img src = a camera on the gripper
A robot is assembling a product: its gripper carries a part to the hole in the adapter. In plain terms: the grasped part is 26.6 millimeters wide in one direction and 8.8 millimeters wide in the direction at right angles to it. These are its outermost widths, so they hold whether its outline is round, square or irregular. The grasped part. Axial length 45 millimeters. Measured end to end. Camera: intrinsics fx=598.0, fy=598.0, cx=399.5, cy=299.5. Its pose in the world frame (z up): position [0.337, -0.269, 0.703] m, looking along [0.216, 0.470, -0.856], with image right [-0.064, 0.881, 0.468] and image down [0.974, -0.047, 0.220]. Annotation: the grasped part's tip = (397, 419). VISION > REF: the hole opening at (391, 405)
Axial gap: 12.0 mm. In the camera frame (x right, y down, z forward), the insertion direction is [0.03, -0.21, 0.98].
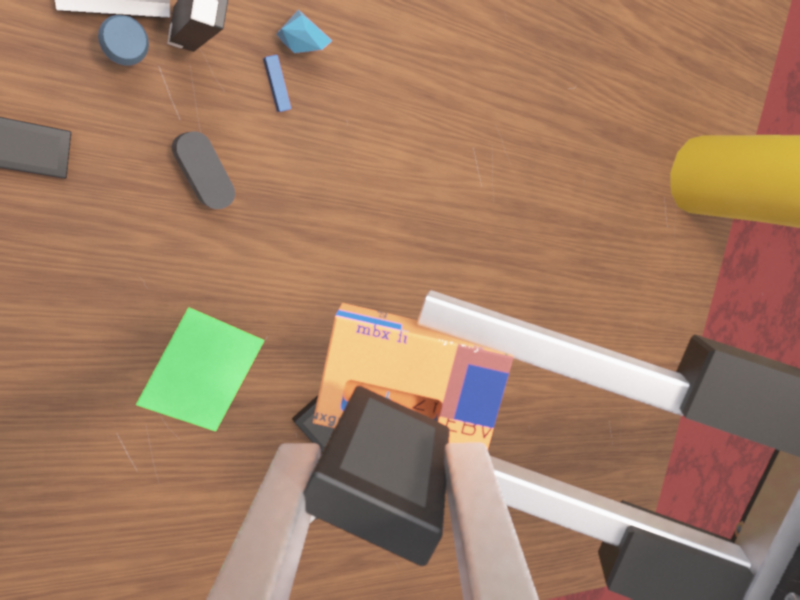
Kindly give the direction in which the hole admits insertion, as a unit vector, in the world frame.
[0.00, 0.50, -0.87]
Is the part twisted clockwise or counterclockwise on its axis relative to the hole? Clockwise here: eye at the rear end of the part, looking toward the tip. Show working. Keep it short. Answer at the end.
Across its tip, its midline runs from (352, 398) to (442, 440)
Matched to the hole, that would run from (349, 406) to (445, 431)
So it's rolled about 11° clockwise
Answer: Clockwise
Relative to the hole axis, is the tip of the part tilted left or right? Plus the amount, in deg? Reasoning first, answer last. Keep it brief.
Tip at (397, 419)
30 mm back along its center line: (380, 479)
If it were straight, that would be at (392, 478)
The difference has a component of 11.8 px left
At about 4.84 px/mm, that's 11.8 / 4.84 = 2.4 mm
Its rear end leans asin(2.4 / 30) = 5° that way, so its tip points right
Answer: Right, 5°
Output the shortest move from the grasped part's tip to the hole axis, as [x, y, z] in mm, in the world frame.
[1.4, -1.7, -1.0]
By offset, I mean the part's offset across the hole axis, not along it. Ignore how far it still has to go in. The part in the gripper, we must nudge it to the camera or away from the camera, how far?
Away from the camera, 1.5 mm.
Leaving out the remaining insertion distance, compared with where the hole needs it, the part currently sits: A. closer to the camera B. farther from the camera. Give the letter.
A
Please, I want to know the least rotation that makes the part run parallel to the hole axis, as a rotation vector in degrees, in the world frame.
[-5, -1, -1]
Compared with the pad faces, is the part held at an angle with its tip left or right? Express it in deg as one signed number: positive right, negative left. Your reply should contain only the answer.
6
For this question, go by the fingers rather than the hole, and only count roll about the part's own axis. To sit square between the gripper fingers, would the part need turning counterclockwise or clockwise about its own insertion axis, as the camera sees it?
Counterclockwise
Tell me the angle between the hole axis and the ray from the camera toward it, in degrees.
23°
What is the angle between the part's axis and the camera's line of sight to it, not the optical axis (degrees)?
25°
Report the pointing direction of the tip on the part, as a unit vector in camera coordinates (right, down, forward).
[0.11, -0.23, 0.97]
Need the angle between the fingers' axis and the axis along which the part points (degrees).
7°
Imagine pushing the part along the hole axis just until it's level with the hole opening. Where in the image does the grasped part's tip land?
(398, 401)
